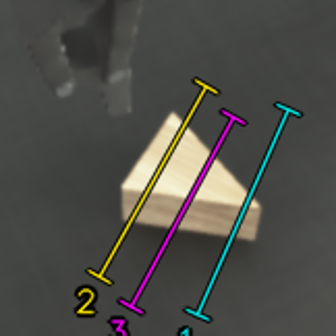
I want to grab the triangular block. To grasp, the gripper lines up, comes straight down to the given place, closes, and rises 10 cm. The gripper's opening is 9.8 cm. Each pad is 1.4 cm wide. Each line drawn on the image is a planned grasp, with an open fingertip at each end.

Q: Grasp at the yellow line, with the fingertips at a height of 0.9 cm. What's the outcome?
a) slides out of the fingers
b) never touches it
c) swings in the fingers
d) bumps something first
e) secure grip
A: e
